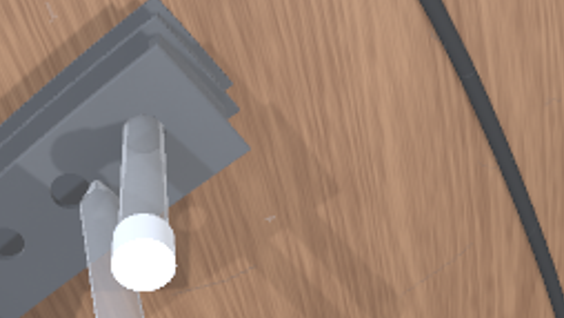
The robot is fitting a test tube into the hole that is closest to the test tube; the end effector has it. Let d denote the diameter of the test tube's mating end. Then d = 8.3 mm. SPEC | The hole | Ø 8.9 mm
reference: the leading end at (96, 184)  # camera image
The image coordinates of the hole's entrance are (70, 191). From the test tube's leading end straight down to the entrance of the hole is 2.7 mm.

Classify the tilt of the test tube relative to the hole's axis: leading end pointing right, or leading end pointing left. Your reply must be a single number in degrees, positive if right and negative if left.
-10

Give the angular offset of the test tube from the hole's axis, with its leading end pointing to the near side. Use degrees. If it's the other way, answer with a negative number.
+6

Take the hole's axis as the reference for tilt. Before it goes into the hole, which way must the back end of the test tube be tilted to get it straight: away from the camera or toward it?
The back end must be tilted 6° toward the camera.

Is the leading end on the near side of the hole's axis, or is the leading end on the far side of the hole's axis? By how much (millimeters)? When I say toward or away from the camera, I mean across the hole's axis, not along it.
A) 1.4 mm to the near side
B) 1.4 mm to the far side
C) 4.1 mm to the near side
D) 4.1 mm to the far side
C

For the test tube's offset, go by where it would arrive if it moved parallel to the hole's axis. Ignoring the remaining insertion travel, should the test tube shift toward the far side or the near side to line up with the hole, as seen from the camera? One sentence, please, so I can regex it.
It should shift toward the far side.

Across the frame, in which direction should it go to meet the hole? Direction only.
left
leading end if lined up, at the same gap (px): (69, 197)
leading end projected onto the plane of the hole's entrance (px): (97, 178)
